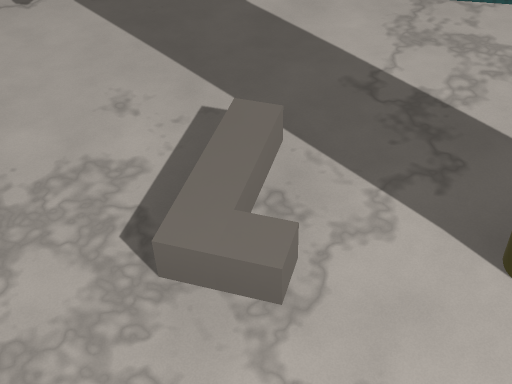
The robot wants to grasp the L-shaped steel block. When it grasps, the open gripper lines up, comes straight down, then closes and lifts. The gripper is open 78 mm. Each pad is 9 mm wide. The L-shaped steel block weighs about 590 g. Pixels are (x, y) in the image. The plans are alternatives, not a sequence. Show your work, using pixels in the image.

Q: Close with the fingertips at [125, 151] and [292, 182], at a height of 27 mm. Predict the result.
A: Way in: clear.
Between the pads: nothing. They close 5 mm short of it.
Answer: The fingers miss it, and close on air.

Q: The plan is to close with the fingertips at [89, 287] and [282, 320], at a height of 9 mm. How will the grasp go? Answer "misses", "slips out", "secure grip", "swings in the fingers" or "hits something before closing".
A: Way in: clear.
Between the pads: nothing. They close 10 mm to the side of it.
Answer: misses

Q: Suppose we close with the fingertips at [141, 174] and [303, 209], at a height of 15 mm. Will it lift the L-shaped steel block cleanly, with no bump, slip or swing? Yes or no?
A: Way in: clear.
The fingers overlap it by 7 mm from their tips.
Width at the pads: 25 mm
Once gripped, the pads press on it head-on.
Weight: about 590 g
Center of mass: [232, 197], 5 mm horizontally from the middle of where it's gripped
The pads can hold that.
Answer: Yes

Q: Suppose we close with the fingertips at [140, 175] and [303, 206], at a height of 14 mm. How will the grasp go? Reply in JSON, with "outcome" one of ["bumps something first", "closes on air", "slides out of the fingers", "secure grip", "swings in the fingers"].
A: Way in: clear.
The fingers overlap it by 8 mm from their tips.
Width at the pads: 25 mm
Once gripped, the pads press on it head-on.
Weight: about 590 g
Center of mass: [232, 197], 5 mm horizontally from the middle of where it's gripped
The pads can hold that.
Answer: {"outcome": "secure grip"}

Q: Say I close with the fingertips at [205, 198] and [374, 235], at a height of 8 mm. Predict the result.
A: Way in: a finger hits the L-shaped steel block at [194, 166].
Answer: A finger hits the L-shaped steel block on the way in.
